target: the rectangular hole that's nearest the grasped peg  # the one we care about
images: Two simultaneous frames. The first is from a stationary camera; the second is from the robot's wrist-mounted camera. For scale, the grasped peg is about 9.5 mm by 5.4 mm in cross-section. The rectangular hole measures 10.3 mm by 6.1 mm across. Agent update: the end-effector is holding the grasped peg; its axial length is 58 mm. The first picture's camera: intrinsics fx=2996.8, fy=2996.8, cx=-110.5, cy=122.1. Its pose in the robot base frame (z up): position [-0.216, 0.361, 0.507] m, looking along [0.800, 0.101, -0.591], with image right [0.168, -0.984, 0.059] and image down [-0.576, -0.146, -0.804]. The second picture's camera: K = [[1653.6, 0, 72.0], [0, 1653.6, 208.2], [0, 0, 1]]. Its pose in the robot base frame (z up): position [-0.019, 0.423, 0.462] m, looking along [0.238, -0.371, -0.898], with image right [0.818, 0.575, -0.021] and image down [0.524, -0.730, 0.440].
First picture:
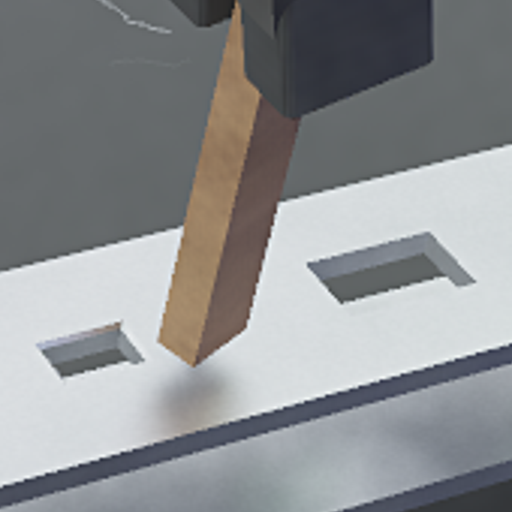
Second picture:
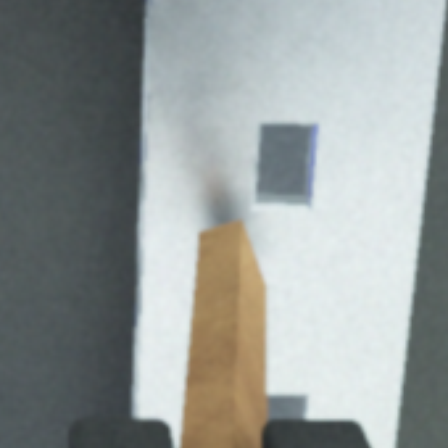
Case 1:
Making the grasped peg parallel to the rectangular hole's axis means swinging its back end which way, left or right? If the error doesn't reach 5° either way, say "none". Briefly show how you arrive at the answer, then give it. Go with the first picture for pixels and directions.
Tip at (201,336)
30 mm back along its center line: (250,136)
If it were straight, that would be at (235,122)
The difference has a component of 16.8 px right
At about 9.46 px/mm, that's 16.8 / 9.46 = 1.8 mm
Its back end leans asin(1.8 / 30) = 3° that way, so its tip points left
So: none
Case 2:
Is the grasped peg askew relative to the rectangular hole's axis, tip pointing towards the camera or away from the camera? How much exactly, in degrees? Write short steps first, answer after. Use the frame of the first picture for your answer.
If it were straight, the grasped peg would be seen about 50° from end-on
It's seen about 47° from end-on
Its back end leans 50 - 47 = 3° towards the camera, so its tip points away from the camera
So: away, 3°
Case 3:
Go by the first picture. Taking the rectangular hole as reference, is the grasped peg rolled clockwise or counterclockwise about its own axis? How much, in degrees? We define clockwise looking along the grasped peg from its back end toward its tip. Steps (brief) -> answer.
Across its tip, its midline runs from (183,323) to (219,349)
Matched to the rectangular hole, that would run from (190,320) to (212,353)
So it's rolled about 22° counterclockwise
So: counterclockwise, 22°
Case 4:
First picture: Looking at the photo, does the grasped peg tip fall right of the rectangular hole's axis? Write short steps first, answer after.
Tip at (201,336), rectangular hole at (94,351)
Gap along the axis ≈ 3.5 mm
Pushed straight in, it lands at (197,360)
Its miss has a component of 103.8 px right
Scale that way ≈ 8.87 px/mm
Offset = 103.8 / 8.87 = 11.7 mm
So: yes
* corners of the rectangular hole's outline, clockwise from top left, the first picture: (41,345), (121,324), (146,357), (66,379)
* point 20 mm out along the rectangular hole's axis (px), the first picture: (112,212)
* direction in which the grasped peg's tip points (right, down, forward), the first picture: [-0.11, 0.75, 0.65]
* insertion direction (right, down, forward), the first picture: [-0.06, 0.80, 0.59]
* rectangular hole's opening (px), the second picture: (284,167)
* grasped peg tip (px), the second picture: (233,259)
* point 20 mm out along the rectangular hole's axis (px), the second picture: (302,246)
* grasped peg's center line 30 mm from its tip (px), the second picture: (226,399)
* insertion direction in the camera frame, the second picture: [0.02, -0.44, 0.90]
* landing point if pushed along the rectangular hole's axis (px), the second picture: (231,245)
